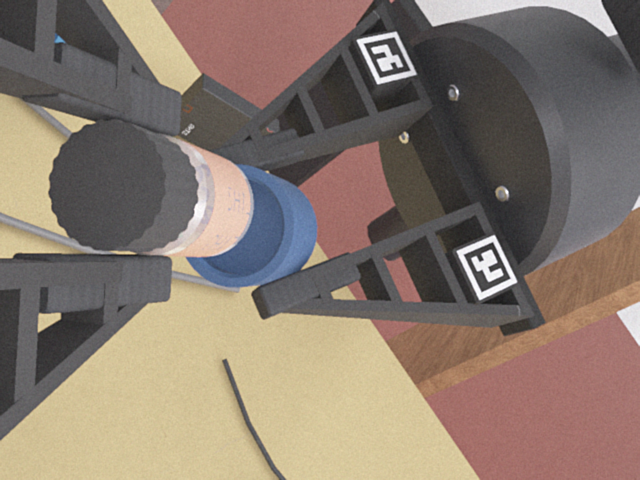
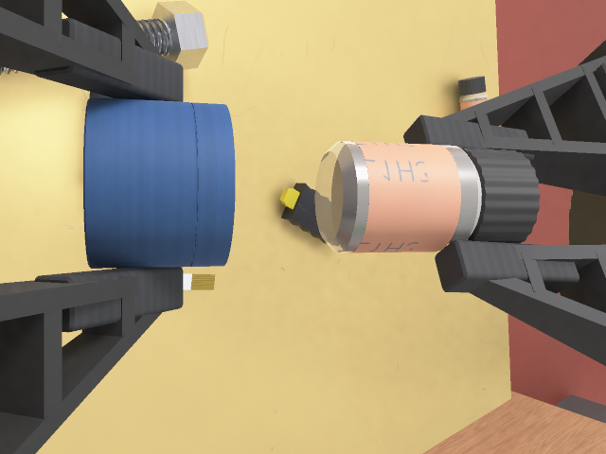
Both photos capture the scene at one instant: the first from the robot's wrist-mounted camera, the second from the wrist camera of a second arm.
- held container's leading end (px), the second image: [328, 197]
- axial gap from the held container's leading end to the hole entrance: 2.02 cm
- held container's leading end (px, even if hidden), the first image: [209, 206]
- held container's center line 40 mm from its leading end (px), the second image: [507, 199]

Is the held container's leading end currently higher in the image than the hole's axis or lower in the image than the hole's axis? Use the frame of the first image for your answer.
higher

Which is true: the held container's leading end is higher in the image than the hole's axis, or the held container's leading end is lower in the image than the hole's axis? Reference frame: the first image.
higher
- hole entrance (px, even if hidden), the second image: [222, 185]
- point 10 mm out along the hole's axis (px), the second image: [273, 186]
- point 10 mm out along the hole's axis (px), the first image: [219, 223]
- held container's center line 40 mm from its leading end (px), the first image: [106, 184]
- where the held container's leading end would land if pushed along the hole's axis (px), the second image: [224, 195]

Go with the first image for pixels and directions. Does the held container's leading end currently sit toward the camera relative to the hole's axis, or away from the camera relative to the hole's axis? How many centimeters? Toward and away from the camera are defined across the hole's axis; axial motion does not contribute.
toward, 0.13 cm

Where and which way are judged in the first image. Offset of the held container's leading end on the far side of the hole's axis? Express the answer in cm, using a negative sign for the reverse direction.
-0.13
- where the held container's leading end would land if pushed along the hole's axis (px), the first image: [241, 213]
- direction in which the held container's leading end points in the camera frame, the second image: [-0.96, 0.00, -0.26]
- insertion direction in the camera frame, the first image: [0.24, 0.04, 0.97]
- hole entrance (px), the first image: [234, 225]

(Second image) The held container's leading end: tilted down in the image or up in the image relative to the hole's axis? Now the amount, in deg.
0°
